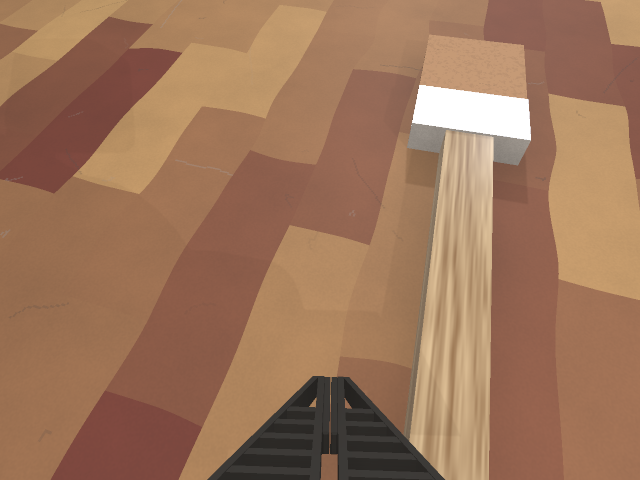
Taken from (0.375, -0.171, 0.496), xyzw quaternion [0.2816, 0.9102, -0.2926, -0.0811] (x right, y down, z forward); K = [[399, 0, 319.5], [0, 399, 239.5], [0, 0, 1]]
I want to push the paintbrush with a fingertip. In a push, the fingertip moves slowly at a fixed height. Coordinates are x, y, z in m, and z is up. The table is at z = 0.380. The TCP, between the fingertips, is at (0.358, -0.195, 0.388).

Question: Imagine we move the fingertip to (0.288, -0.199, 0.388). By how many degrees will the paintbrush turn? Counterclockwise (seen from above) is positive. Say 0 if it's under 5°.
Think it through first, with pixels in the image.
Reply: The push goes from (330, 385) to (500, 248).
In the image, it goes mostly right.
The center of mass is at (464, 155). Projected to the push's height, it's at (466, 150).
The push's line passes below the center of mass.
Pushing right, below the center of mass, turns it counterclockwise.
Answer: 18

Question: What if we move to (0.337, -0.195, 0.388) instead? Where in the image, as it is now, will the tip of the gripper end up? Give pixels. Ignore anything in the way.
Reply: (391, 342)

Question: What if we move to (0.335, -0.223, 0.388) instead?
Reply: (338, 267)
